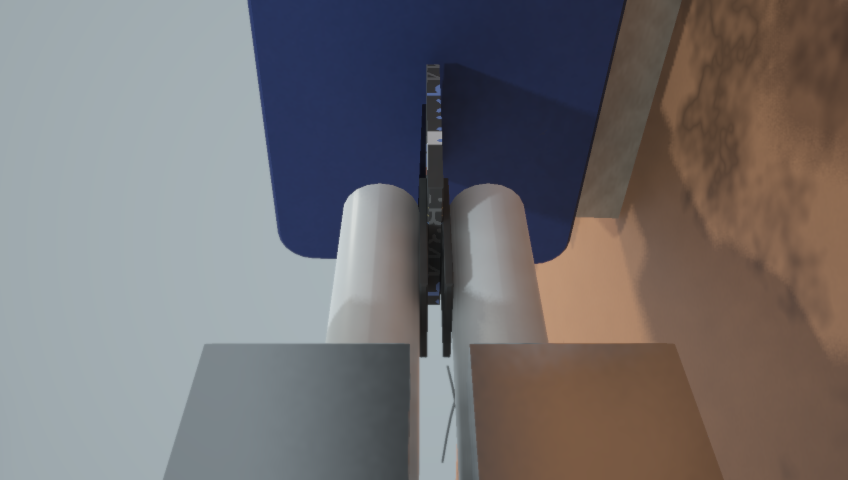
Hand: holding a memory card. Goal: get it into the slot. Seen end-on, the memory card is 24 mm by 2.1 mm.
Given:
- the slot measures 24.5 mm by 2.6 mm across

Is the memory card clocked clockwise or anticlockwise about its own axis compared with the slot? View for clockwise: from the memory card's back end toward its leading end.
Anticlockwise

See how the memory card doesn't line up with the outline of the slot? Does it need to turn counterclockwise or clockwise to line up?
clockwise

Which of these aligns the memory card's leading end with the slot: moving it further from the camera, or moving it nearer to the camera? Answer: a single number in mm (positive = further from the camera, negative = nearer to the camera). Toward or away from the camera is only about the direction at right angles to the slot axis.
9.3

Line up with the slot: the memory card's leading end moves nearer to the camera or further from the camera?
Further

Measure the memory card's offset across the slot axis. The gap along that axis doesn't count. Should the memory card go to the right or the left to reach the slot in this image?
The left

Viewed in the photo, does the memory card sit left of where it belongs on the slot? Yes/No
No

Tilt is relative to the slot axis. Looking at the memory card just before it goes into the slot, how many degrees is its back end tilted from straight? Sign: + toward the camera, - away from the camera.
-3.1°

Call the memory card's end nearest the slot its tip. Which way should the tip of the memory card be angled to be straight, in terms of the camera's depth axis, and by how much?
Away from the camera, 3.1°
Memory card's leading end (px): (432, 124)
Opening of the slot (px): (426, 161)
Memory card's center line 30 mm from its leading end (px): (434, 242)
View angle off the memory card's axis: 34.7°
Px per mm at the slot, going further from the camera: 4.4
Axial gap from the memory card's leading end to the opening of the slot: 1.8 mm
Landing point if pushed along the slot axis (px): (432, 118)
